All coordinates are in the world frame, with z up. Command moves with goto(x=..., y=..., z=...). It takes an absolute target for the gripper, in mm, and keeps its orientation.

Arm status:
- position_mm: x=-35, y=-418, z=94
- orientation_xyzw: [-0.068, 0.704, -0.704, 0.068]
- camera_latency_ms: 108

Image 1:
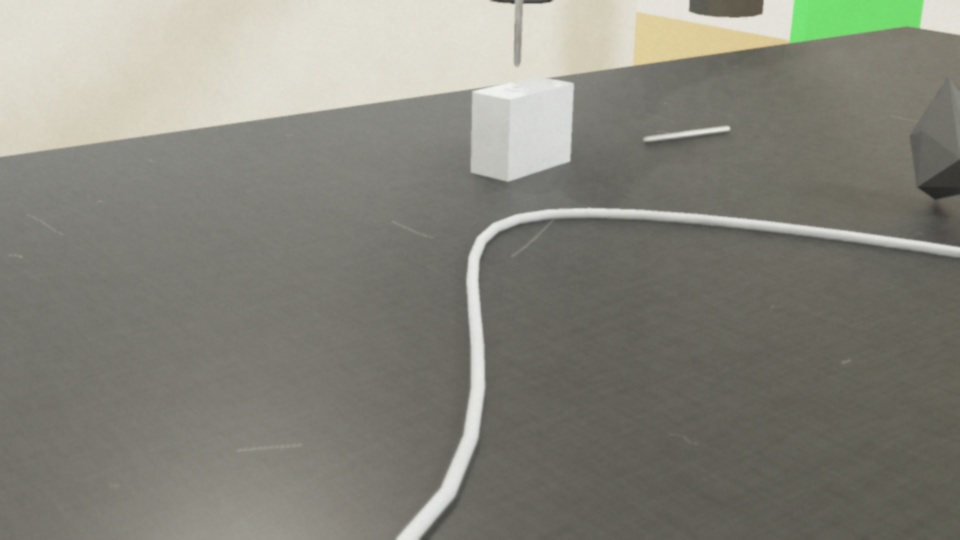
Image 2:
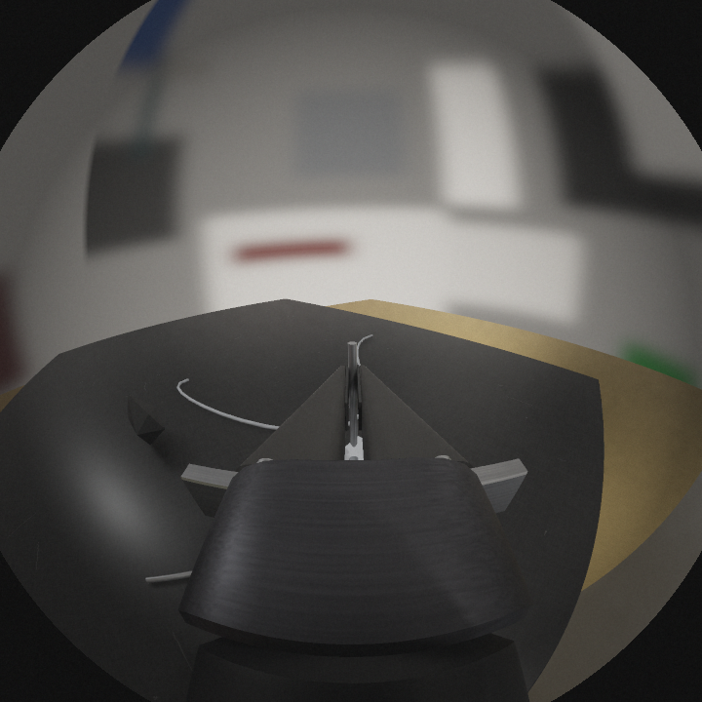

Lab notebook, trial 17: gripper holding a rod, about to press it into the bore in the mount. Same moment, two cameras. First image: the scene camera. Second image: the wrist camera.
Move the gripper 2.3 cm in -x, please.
goto(x=-58, y=-418, z=94)
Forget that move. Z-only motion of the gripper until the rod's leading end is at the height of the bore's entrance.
goto(x=-35, y=-418, z=84)
